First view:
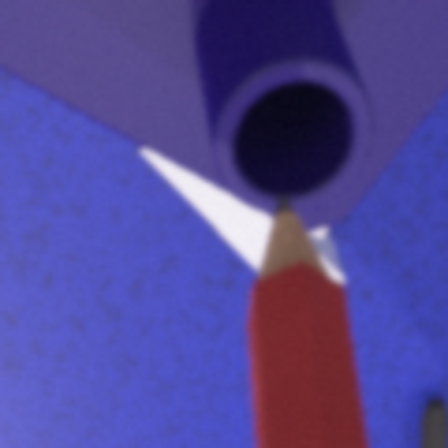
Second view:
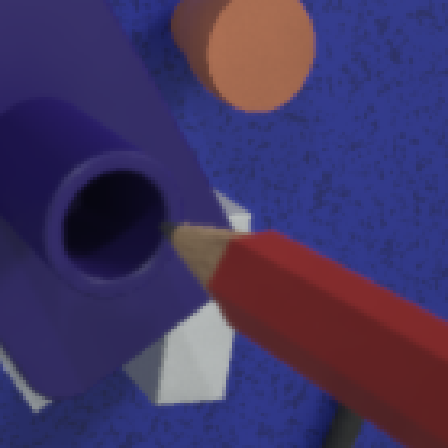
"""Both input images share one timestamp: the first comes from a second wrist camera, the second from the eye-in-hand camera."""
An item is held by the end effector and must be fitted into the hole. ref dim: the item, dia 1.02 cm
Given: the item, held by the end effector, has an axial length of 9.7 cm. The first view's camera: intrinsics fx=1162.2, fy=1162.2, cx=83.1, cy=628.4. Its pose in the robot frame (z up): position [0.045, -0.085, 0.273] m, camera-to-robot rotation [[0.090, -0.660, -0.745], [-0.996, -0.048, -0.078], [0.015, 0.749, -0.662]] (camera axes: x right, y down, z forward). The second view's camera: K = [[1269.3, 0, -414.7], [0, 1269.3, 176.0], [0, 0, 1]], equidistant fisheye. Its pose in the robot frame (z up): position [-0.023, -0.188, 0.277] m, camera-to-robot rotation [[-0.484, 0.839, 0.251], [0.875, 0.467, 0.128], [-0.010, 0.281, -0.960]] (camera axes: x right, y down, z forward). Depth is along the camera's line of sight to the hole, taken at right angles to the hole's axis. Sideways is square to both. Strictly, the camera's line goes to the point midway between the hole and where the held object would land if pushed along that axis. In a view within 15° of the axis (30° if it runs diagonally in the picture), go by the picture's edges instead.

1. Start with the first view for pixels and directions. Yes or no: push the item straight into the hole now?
No. Swing the item's rear end 4 degrees right and 3 degrees closer to the camera, pivoting on its leading end. Move the item 2.7 mm right and 2.3 mm closer to the camera. Then guide it straight in.
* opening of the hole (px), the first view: (293, 142)
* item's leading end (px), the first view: (282, 200)
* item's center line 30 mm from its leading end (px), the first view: (303, 386)
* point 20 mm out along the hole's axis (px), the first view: (321, 238)
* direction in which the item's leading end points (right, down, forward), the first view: [0.04, -0.80, 0.60]
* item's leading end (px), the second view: (163, 226)
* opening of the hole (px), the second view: (116, 226)
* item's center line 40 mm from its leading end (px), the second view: (384, 358)
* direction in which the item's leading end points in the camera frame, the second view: [-0.07, -0.24, 0.97]
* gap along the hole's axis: 6.7 mm
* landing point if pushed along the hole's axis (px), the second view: (140, 208)
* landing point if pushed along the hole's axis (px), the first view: (275, 170)
